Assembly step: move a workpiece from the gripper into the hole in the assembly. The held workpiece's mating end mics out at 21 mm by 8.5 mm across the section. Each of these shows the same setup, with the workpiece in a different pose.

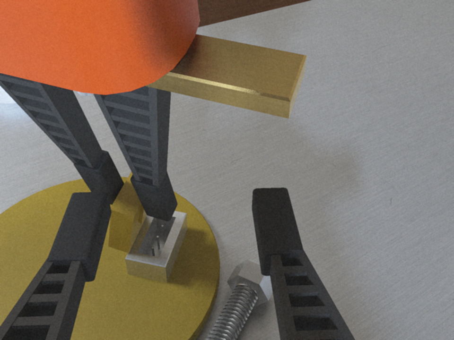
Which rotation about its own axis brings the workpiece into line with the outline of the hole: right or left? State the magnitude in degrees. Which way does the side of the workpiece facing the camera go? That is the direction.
0 degrees

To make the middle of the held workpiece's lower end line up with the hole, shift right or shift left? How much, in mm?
11.3 mm right

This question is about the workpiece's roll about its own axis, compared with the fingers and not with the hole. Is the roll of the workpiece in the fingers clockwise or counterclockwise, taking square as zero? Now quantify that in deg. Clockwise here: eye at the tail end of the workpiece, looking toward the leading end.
7 degrees counterclockwise
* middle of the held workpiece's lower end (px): (128, 230)
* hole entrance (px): (157, 234)
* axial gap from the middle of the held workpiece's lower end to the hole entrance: 1.0 mm

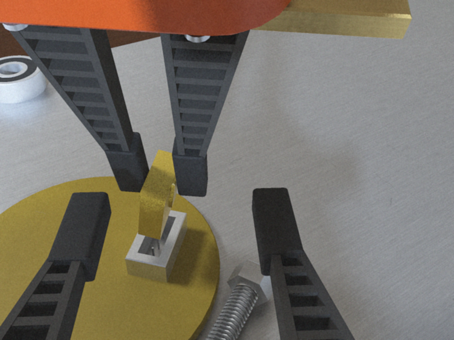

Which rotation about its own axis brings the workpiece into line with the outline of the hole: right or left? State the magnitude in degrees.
3 degrees left

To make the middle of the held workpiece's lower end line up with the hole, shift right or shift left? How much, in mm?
0.7 mm left

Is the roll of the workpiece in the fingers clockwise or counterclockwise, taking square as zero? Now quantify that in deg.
7 degrees clockwise
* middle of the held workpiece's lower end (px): (157, 215)
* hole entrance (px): (157, 234)
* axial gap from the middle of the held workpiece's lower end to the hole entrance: 13.2 mm

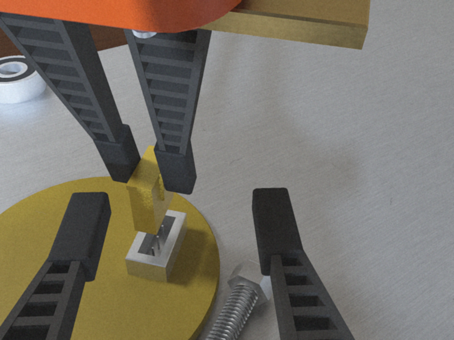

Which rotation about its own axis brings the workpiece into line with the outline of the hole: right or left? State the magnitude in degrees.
0 degrees

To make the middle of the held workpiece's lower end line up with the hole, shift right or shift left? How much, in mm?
0.0 mm

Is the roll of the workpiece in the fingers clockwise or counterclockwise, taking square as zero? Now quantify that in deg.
0 degrees
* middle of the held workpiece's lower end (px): (155, 213)
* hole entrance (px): (157, 234)
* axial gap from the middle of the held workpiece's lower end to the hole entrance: 13.0 mm

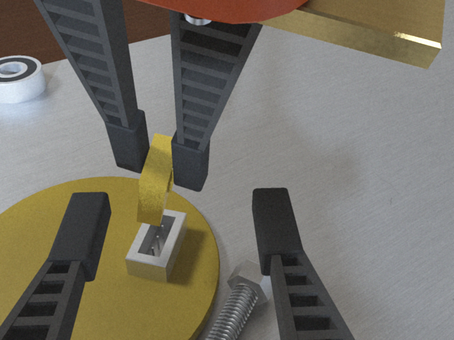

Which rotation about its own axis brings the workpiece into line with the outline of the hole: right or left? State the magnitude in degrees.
7 degrees left

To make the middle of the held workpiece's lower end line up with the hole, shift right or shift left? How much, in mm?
0.3 mm left

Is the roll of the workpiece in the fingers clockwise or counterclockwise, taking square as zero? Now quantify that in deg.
10 degrees counterclockwise
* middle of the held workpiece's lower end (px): (154, 201)
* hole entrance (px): (157, 234)
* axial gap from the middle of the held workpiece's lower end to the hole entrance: 21.3 mm

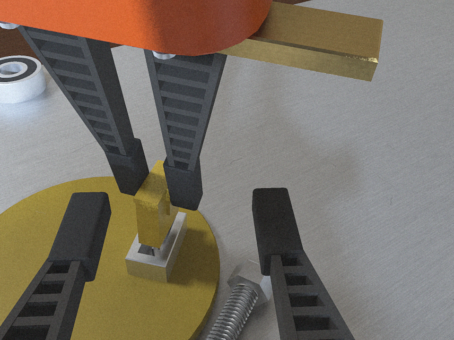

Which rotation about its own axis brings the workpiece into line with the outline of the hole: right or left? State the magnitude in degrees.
3 degrees right

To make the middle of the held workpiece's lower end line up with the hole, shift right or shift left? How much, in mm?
1.2 mm left

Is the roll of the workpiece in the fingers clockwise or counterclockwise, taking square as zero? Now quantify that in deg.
0 degrees
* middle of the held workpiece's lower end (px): (159, 226)
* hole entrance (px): (157, 234)
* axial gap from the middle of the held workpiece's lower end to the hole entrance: 7.3 mm

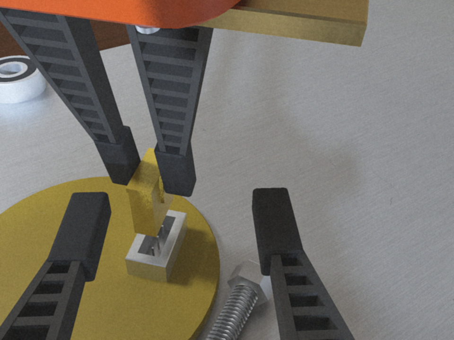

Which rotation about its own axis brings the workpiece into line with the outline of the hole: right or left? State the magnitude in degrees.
0 degrees

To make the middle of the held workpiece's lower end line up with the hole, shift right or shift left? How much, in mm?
0.1 mm right

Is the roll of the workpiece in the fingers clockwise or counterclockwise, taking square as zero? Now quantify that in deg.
0 degrees
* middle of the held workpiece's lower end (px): (154, 215)
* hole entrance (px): (157, 234)
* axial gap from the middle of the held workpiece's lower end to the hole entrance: 12.0 mm

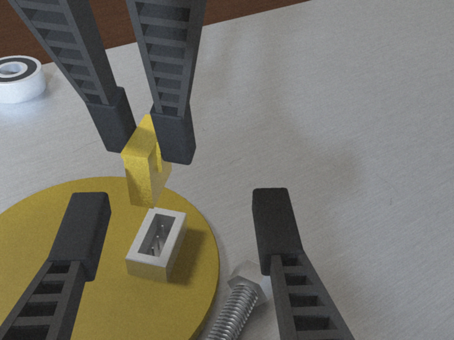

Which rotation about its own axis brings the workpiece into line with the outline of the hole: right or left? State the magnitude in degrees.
0 degrees

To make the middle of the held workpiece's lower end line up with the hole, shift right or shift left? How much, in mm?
0.0 mm

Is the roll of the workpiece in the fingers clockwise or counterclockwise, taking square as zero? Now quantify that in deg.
0 degrees
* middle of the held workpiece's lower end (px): (152, 187)
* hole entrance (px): (157, 234)
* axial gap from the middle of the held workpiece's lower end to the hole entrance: 27.1 mm

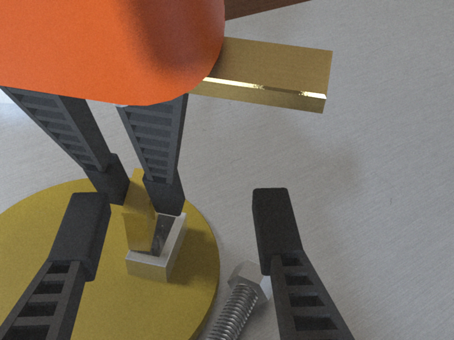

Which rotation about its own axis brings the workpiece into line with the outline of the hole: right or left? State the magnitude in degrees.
9 degrees left

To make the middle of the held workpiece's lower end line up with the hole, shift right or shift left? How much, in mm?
4.9 mm right

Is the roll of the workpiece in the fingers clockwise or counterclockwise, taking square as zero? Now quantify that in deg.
9 degrees counterclockwise
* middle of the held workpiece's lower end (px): (144, 229)
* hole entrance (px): (157, 234)
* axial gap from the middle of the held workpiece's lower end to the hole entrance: 0.8 mm
